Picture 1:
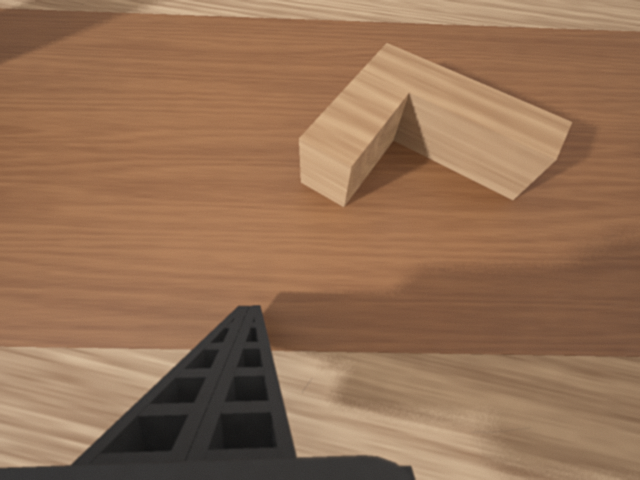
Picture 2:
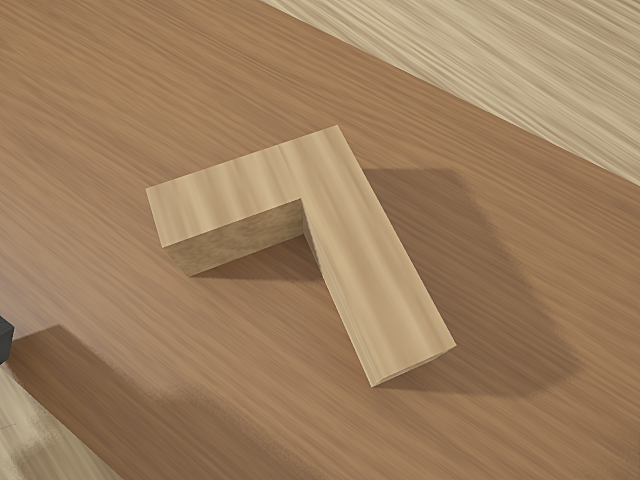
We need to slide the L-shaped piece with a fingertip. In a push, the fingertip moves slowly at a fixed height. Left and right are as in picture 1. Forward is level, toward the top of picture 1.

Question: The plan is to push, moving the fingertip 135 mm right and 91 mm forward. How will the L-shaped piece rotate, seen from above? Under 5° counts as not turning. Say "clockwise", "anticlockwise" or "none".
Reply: anticlockwise

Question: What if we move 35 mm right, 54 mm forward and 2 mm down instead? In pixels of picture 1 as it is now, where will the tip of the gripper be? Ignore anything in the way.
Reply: (334, 211)
